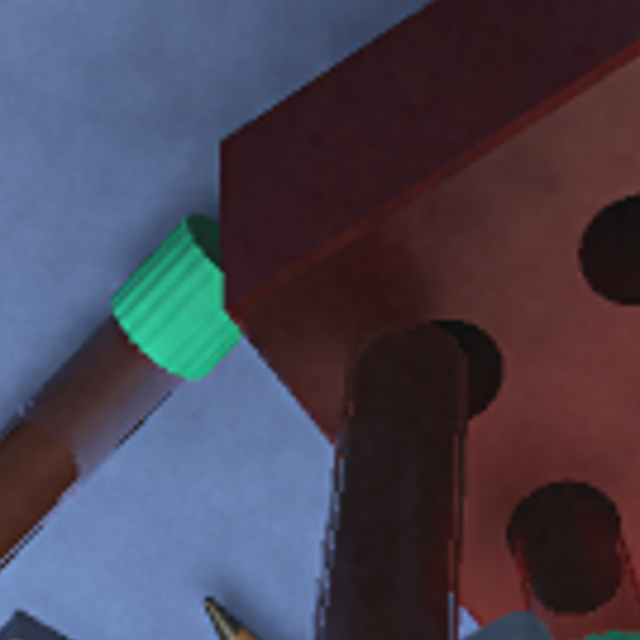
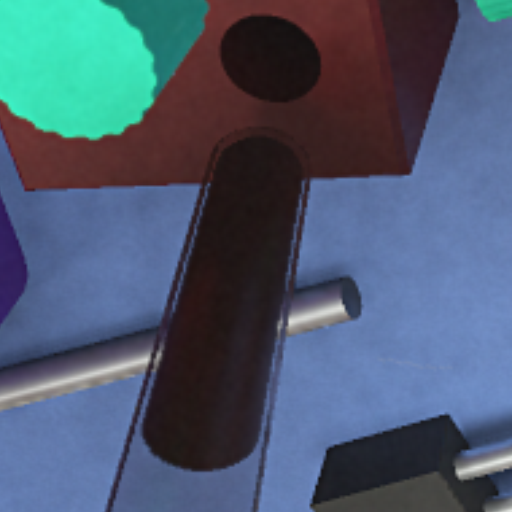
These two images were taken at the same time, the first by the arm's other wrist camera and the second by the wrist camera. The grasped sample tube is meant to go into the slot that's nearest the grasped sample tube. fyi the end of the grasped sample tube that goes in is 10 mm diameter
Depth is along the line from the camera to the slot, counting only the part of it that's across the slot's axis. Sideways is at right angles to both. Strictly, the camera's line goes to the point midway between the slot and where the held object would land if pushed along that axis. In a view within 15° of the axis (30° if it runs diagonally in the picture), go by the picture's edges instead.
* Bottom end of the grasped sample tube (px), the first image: (408, 366)
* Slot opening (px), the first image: (444, 373)
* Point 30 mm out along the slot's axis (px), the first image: (485, 557)
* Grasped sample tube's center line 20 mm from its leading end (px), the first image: (396, 508)
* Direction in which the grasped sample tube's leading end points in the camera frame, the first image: [0.01, -0.53, 0.85]
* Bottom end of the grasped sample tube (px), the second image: (261, 164)
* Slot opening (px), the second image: (270, 59)
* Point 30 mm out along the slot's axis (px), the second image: (172, 233)
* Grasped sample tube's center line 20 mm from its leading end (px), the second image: (233, 290)
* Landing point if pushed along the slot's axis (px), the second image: (285, 115)
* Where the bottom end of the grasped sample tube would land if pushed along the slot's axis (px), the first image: (398, 316)
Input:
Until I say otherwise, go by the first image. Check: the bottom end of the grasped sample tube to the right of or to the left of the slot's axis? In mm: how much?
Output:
3 mm left
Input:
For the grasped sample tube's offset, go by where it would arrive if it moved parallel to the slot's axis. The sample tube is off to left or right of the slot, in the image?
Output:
Left
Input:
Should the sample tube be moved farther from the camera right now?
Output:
Yes
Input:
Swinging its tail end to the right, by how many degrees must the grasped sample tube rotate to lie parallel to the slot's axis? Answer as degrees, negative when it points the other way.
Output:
8
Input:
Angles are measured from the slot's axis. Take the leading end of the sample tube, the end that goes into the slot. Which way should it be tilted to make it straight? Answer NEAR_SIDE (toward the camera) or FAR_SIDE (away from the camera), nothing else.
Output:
FAR_SIDE
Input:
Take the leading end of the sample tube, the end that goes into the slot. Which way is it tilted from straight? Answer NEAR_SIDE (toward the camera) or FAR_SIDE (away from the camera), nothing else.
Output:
NEAR_SIDE
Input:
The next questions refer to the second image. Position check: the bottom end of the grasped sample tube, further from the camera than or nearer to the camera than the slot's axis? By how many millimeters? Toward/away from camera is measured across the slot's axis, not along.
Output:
6 mm further
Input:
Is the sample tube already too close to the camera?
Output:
No
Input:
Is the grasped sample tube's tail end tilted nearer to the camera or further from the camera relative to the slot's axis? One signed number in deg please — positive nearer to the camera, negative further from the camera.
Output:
5
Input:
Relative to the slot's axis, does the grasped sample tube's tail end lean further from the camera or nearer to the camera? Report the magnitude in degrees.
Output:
5° nearer
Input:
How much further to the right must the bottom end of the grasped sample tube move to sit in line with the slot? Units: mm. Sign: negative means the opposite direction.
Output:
-4
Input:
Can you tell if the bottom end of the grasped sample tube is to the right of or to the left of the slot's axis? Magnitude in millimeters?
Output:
4 mm right
